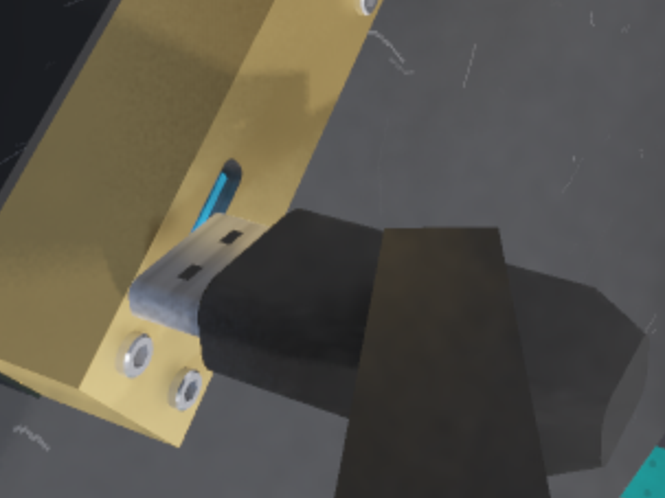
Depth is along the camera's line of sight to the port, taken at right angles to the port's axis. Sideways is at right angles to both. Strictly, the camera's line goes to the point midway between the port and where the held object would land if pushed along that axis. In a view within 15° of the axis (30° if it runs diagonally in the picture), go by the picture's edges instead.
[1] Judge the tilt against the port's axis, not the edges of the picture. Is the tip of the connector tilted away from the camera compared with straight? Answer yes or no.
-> yes
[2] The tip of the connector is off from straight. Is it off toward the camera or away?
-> away
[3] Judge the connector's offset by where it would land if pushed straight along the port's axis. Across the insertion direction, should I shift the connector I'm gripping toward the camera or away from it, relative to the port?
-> I should shift it away from the camera.
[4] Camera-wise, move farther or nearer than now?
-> Farther
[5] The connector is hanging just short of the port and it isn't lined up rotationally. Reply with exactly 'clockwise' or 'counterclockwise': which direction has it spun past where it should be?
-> clockwise
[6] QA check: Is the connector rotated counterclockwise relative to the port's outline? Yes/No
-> No
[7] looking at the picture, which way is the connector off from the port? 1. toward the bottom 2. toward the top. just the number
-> 1
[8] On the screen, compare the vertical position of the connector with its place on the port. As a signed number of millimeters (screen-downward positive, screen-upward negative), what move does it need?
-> -4.4 mm
